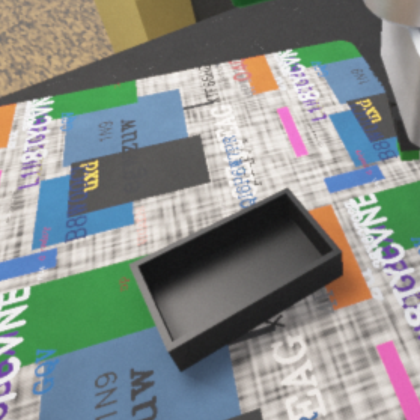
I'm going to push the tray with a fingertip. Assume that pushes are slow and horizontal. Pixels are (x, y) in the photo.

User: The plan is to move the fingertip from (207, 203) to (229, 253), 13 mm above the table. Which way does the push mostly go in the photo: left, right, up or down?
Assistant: down

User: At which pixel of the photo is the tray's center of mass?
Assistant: (240, 273)

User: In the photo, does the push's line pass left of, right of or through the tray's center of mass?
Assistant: Through it

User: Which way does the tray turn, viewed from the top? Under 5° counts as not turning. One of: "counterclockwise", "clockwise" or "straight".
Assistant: straight
